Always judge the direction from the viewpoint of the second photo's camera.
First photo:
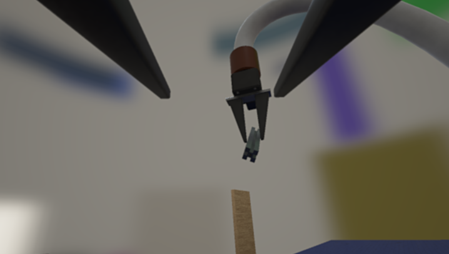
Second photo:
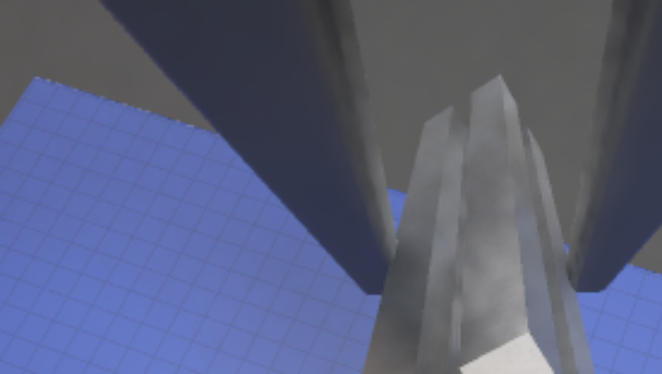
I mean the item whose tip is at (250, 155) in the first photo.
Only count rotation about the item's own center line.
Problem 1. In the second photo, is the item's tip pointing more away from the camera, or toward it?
Away
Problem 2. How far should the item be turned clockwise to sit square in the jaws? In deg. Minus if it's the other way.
+30
